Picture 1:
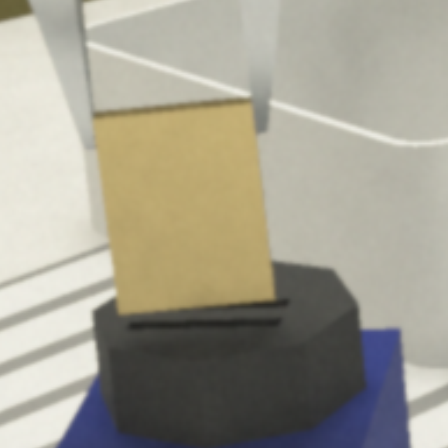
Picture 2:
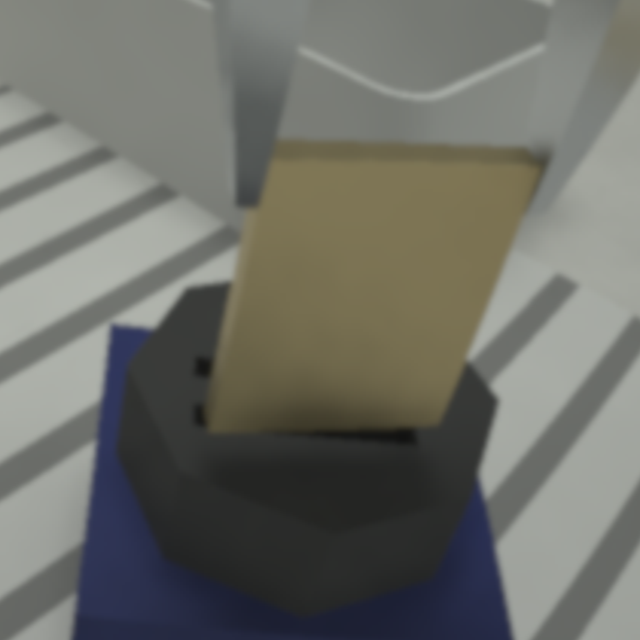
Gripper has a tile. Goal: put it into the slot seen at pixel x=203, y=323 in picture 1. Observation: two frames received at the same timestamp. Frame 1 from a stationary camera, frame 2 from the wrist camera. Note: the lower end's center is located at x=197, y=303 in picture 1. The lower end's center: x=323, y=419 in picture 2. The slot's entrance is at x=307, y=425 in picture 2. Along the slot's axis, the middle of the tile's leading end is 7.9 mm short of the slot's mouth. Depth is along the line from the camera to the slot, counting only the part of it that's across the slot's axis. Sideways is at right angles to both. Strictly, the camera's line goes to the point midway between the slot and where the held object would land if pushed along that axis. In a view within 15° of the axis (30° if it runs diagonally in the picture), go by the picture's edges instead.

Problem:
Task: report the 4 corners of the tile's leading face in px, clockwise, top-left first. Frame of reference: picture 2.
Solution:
x=204, y=410, x=429, y=404, x=437, y=426, x=208, y=433
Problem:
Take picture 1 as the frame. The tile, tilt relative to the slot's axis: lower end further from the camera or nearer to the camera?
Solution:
further
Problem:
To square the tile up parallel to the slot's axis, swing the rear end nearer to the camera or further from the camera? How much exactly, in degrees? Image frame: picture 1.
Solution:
further, 4.4°
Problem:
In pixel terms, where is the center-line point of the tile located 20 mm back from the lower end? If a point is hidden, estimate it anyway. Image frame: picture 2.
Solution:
x=354, y=326
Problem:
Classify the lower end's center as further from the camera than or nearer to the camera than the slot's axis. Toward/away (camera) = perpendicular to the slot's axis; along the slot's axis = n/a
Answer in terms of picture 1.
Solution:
nearer
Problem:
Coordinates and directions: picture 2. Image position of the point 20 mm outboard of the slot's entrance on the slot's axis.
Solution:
x=333, y=331
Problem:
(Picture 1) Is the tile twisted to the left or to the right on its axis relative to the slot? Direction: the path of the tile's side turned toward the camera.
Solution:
right
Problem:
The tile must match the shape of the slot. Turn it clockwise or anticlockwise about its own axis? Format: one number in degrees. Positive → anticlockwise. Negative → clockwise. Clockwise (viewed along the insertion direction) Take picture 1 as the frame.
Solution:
-9.0
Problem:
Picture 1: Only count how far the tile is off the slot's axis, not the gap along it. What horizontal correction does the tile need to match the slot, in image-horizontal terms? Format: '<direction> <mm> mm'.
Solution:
right 1.0 mm
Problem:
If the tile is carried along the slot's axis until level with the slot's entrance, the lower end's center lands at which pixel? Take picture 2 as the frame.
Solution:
x=313, y=454
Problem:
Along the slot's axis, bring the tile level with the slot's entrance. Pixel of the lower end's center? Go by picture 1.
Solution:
x=200, y=334
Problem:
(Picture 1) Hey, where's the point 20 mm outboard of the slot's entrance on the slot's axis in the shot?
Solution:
x=195, y=244
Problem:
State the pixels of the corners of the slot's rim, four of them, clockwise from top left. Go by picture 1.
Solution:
x=129, y=321, x=282, y=317, x=278, y=326, x=124, y=330
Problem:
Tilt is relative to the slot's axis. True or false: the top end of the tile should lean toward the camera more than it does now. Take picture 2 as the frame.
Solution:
False
